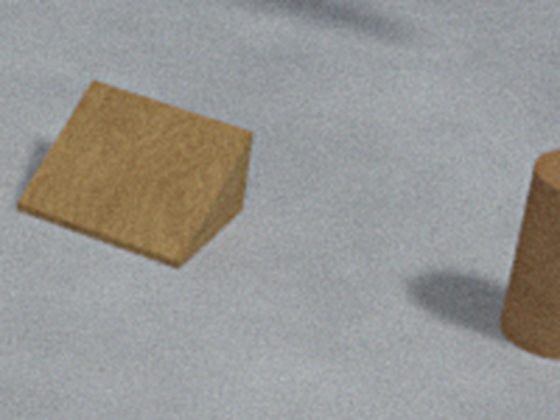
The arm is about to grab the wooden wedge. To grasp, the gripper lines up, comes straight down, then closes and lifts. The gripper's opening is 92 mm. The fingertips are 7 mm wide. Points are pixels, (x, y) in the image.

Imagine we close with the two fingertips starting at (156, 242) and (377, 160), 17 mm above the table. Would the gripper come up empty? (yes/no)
yes
